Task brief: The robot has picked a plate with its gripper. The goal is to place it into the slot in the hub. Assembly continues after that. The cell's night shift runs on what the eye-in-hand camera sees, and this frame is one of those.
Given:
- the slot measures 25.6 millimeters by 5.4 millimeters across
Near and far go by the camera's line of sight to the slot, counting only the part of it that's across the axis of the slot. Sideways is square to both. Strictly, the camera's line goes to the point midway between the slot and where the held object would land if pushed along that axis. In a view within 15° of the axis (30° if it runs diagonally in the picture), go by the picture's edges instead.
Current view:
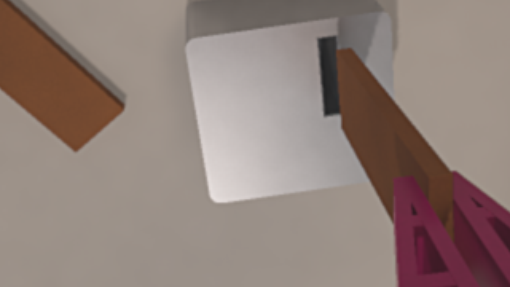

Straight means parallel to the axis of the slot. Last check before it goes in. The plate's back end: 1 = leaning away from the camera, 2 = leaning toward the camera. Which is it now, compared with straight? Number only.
2
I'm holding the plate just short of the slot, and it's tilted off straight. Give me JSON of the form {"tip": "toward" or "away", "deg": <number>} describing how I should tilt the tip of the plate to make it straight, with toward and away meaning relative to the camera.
{"tip": "toward", "deg": 5.1}
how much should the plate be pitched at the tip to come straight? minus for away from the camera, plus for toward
+5.1°
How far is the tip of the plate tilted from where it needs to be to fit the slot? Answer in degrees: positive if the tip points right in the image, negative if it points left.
-2.5°
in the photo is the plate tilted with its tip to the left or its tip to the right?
left
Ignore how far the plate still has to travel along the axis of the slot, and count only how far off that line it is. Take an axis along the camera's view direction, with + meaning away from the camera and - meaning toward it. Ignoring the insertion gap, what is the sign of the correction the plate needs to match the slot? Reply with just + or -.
-
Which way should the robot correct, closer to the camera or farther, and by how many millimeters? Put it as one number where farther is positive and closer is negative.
-2.0 mm
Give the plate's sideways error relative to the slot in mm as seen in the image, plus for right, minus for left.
+2.6 mm
